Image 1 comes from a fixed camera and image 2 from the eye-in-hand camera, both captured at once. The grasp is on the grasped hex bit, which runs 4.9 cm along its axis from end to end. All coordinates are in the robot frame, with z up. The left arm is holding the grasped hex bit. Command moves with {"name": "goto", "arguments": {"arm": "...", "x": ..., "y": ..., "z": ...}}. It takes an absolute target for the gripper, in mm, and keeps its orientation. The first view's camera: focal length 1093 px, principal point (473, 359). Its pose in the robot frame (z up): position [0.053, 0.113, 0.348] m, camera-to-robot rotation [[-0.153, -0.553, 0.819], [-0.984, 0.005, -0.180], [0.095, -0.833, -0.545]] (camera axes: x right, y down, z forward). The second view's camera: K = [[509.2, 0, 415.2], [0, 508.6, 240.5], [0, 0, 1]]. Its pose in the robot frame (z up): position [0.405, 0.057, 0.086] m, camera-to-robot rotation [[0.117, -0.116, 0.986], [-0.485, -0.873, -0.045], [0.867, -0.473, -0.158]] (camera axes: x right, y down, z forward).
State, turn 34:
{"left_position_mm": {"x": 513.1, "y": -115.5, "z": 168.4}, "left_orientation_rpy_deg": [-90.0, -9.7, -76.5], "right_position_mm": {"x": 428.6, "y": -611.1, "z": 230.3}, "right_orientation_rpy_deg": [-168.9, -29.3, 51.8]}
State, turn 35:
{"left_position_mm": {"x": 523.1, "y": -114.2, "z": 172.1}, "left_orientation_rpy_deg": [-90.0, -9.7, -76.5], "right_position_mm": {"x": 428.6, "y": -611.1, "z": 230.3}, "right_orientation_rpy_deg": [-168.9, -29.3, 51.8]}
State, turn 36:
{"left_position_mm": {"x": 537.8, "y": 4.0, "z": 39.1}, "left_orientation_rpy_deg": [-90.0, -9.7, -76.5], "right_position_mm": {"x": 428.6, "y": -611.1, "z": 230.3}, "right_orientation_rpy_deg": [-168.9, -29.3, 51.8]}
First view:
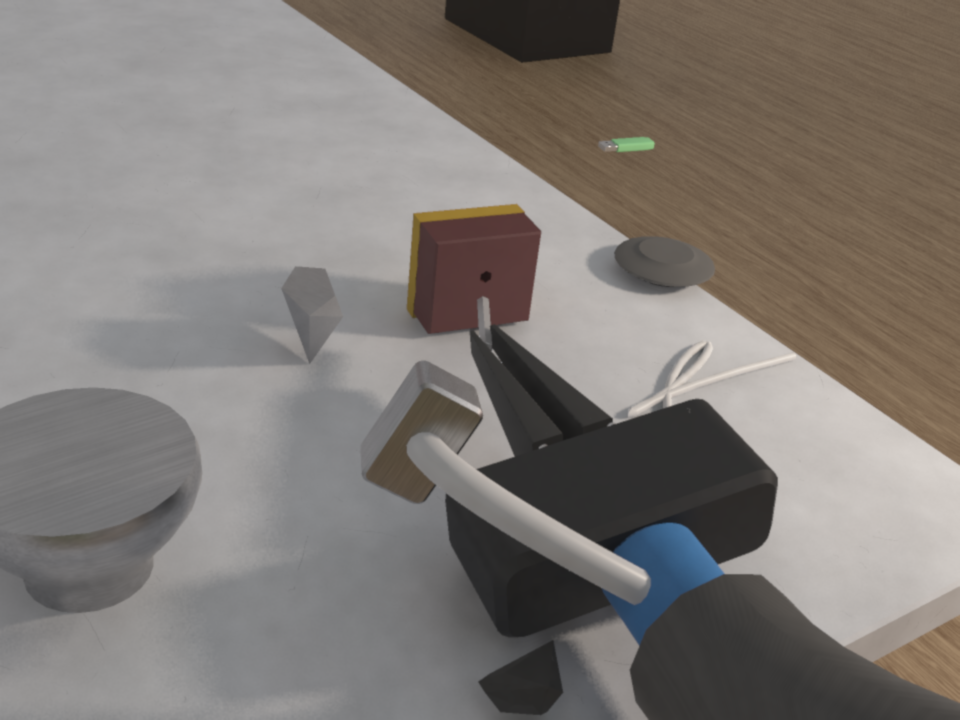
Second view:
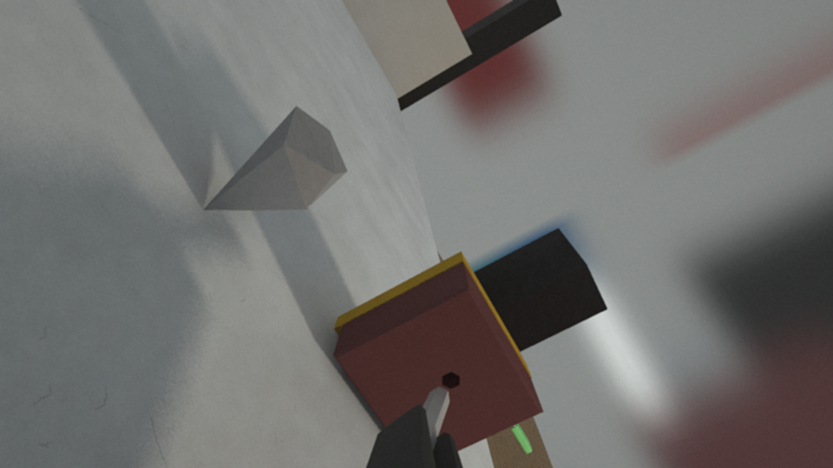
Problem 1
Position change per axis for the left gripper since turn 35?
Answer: {"x": 14.7, "y": 118.2, "z": -133.0}
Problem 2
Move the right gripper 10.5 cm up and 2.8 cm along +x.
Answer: {"name": "goto", "arguments": {"arm": "right", "x": 456.6, "y": -611.1, "z": 335.3}}
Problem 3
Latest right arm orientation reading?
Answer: [-168.9, -29.3, 51.8]
